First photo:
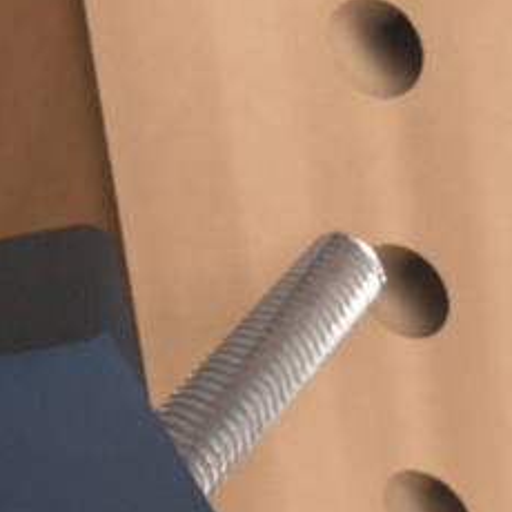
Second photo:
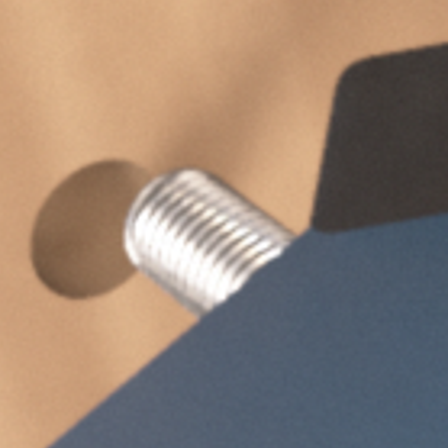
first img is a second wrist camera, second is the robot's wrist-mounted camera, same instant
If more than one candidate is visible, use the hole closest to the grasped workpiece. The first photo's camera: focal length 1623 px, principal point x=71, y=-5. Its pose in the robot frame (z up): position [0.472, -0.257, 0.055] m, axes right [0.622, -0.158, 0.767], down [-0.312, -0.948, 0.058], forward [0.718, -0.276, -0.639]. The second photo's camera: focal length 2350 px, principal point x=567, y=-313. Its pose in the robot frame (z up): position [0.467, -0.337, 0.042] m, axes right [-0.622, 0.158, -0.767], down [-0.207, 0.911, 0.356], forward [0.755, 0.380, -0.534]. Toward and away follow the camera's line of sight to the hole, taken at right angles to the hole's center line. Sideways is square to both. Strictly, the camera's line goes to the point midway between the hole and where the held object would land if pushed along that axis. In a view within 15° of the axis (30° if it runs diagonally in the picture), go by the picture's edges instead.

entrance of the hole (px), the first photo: x=401, y=291
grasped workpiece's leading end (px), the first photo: x=348, y=266
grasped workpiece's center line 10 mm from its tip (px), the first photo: x=245, y=382
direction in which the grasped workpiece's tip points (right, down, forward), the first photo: [0.57, -0.38, 0.73]
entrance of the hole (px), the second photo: x=98, y=229
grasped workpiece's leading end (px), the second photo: x=176, y=220
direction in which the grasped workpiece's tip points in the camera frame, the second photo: [-0.57, -0.16, 0.81]
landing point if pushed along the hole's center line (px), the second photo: x=171, y=217
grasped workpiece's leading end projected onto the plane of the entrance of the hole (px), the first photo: x=351, y=263

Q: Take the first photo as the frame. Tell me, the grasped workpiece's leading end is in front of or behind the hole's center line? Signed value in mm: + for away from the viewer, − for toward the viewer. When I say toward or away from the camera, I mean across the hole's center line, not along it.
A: 1.2

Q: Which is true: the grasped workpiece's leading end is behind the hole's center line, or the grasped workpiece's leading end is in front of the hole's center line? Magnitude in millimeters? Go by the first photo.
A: 1.2 mm behind

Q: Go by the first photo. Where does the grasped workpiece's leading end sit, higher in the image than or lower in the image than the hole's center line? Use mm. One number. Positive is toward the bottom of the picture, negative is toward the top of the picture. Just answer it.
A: -2.5
